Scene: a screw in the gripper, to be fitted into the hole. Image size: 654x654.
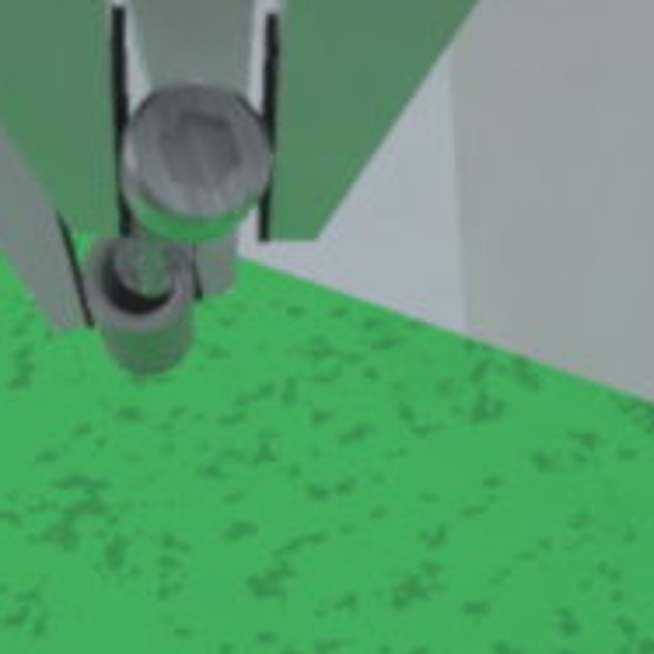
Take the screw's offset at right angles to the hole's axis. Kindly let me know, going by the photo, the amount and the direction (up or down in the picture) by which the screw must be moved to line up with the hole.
Up, 1.1 mm
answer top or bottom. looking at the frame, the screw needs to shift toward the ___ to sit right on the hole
top
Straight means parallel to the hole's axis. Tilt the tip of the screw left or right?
Right
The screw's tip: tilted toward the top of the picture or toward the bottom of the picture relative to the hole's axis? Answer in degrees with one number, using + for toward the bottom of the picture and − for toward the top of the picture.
-1
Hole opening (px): [138, 276]
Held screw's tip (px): [149, 260]
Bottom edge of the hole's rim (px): [138, 314]
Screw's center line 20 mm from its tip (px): [166, 222]
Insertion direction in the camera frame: [-0.12, -0.01, 0.99]
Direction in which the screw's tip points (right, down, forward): [-0.23, -0.04, 0.97]
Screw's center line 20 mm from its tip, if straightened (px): [144, 216]
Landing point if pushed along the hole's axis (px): [152, 285]
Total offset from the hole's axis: 2.0 mm
